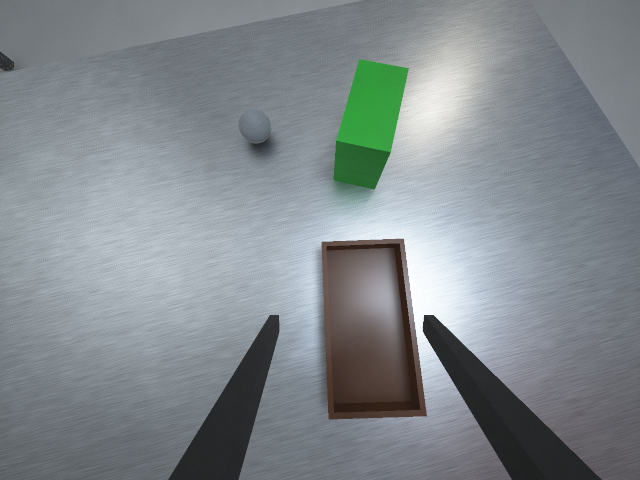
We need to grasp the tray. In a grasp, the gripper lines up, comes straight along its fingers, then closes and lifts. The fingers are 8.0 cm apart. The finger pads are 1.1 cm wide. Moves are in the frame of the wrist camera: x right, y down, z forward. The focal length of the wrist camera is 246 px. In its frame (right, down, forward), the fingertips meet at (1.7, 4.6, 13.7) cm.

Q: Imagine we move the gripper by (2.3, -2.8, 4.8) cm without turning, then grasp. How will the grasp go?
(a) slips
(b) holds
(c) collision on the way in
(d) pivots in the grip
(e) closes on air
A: e
